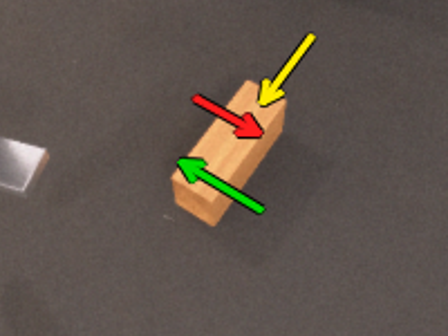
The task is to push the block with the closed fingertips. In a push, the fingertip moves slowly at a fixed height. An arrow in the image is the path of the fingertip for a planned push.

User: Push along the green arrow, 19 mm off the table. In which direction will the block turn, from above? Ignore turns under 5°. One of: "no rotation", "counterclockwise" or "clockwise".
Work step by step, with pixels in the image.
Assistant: The push goes from (260, 209) to (182, 162).
In the image, it goes mostly left.
The center of mass is at (230, 152).
The push's line passes below the center of mass.
Pushing left, below the center of mass, turns it clockwise.
Answer: clockwise
